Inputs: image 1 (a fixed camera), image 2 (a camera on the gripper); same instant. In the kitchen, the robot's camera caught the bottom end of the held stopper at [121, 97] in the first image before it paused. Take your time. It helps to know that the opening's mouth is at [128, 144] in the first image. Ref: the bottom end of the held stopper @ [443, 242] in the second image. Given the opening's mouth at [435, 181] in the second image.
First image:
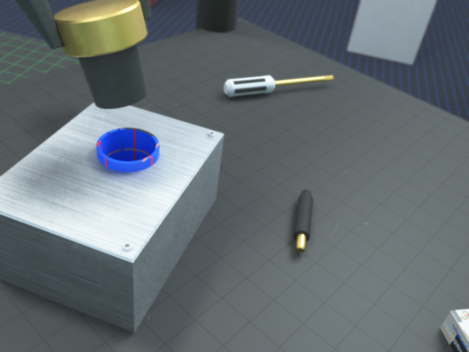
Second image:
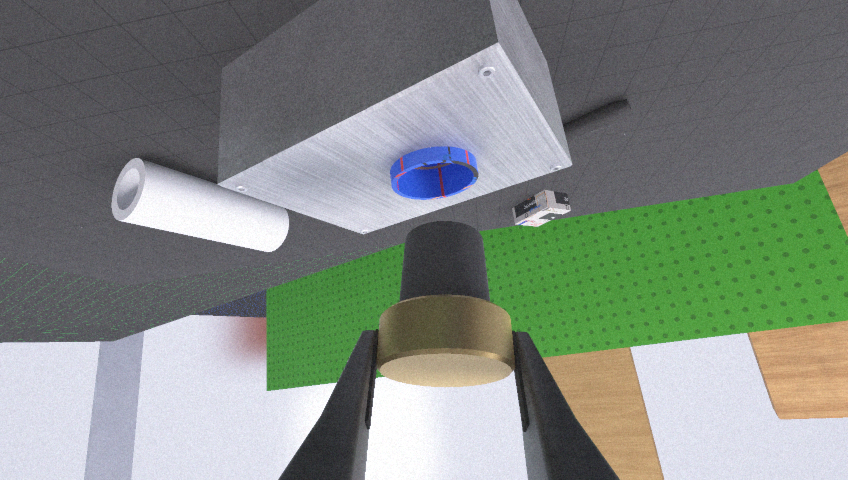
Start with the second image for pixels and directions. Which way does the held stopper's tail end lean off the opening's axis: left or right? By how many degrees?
6° left
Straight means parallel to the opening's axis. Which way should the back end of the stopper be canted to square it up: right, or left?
It should be canted right.
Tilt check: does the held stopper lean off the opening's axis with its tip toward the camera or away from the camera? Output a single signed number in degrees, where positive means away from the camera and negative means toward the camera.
15
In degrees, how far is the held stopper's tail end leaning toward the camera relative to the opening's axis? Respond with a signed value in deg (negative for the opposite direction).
15
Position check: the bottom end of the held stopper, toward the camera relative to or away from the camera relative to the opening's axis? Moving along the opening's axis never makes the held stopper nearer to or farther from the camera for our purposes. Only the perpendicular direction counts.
Toward
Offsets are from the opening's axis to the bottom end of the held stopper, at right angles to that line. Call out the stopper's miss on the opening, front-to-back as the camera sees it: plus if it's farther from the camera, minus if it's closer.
-5.3 mm
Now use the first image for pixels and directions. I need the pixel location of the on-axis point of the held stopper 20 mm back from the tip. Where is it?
[109, 56]
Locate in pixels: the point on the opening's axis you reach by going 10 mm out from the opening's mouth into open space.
[128, 128]
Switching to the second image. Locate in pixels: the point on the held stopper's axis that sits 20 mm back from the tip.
[444, 299]
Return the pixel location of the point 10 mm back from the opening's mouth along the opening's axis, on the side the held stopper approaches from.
[438, 207]
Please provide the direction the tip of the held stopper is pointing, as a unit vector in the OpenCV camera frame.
[0.02, -0.85, 0.52]
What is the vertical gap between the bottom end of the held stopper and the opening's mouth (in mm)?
24.4
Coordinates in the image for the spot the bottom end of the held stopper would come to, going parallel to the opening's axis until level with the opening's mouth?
[434, 175]
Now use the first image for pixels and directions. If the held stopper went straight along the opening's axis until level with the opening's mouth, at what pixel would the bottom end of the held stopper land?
[122, 139]
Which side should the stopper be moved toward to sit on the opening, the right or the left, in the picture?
right
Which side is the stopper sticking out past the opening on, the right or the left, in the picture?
left
